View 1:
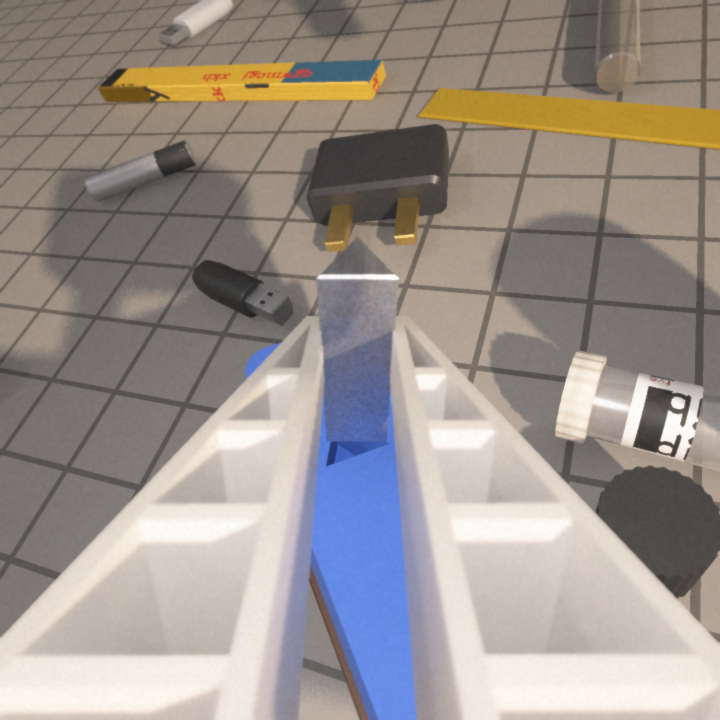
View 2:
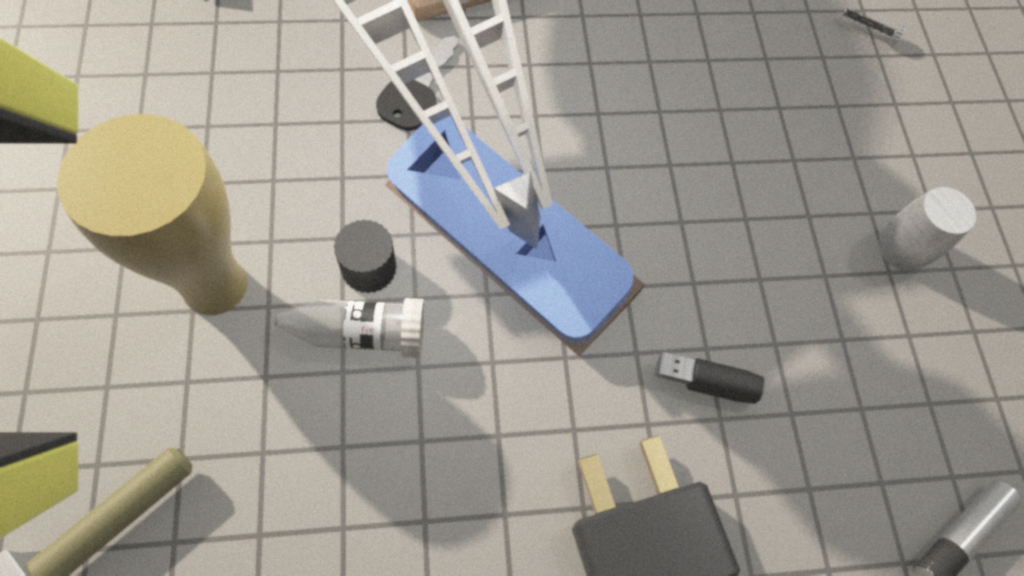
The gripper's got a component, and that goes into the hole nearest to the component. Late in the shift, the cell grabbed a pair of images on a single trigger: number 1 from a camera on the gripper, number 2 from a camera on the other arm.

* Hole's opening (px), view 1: [350, 439]
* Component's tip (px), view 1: [356, 428]
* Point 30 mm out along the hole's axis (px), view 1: [349, 344]
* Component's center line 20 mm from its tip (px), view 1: [357, 362]
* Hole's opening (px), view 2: [538, 246]
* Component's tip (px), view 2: [529, 232]
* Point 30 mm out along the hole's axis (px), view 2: [532, 220]
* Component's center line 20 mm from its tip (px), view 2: [523, 214]
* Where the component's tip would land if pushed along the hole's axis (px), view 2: [531, 239]
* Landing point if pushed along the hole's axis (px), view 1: [356, 452]

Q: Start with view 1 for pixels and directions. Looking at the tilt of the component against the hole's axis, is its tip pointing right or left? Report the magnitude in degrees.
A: 0°

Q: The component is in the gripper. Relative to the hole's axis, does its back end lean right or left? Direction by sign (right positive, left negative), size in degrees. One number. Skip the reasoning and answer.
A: 0

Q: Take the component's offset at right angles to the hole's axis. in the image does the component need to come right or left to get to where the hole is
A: left

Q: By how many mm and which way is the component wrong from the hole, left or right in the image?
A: 1.3 mm right

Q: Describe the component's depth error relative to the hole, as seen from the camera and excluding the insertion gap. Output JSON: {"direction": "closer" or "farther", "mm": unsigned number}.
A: {"direction": "closer", "mm": 3.3}

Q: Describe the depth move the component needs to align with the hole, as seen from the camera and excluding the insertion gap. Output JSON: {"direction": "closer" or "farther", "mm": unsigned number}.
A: {"direction": "farther", "mm": 3.3}

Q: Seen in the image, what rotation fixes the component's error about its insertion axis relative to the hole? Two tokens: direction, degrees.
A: anticlockwise 23

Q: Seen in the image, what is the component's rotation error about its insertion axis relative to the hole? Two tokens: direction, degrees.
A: clockwise 23
